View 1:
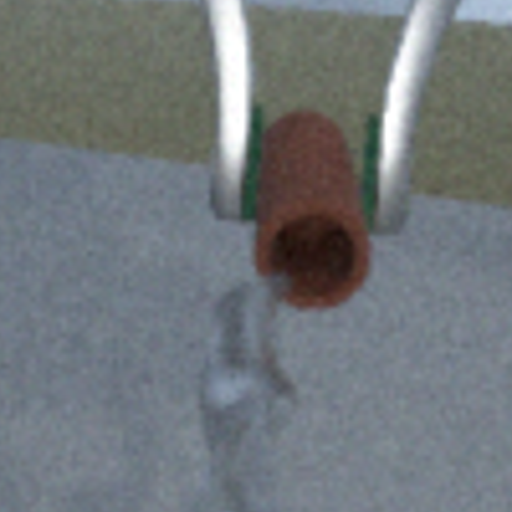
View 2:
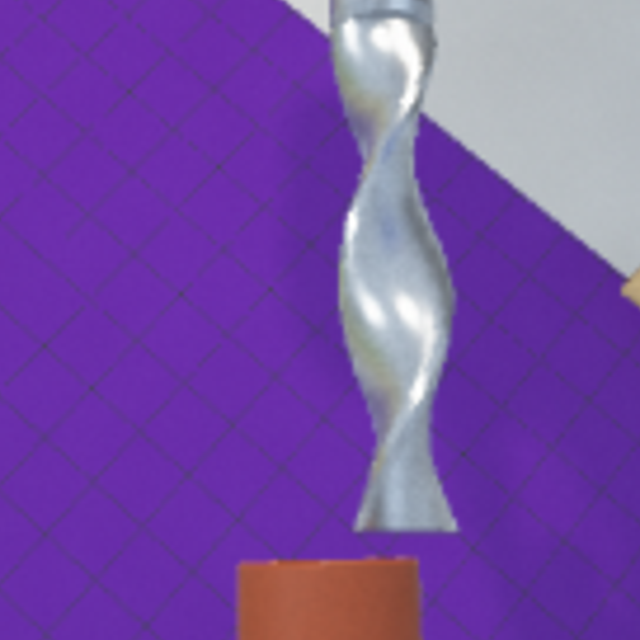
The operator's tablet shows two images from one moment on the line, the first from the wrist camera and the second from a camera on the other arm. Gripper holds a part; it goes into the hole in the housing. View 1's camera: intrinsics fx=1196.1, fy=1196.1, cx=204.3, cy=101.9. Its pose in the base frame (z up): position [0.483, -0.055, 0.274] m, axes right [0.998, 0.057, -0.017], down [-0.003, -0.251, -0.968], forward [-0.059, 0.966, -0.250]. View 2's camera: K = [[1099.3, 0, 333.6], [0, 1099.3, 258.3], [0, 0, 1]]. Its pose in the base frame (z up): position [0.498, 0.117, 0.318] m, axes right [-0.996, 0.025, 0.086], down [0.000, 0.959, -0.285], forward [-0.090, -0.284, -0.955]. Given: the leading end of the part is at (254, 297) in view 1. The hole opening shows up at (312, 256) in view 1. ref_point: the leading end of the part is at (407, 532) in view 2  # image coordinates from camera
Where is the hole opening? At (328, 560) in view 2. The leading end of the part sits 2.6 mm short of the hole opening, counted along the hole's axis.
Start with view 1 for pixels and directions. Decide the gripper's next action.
Tilt the part's back end 4 degrees to the near side, pivoting on its leading end. Shift the part 9 mm right and 5 mm to the near side. Then slide it straight in.

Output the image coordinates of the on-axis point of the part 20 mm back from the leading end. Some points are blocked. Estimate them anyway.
(251, 363)

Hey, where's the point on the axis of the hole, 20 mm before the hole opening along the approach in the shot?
(317, 308)

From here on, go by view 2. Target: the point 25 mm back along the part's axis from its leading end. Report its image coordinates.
(396, 303)

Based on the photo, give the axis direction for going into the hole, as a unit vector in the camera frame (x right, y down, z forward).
[0.02, 0.97, -0.26]

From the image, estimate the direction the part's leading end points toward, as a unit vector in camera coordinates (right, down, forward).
[0.03, 0.95, -0.32]

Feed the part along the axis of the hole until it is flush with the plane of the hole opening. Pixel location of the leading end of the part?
(408, 557)

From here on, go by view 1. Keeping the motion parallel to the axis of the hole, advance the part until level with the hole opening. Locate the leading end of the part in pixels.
(254, 290)

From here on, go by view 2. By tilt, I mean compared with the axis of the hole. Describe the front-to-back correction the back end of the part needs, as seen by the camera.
Leaning toward the camera
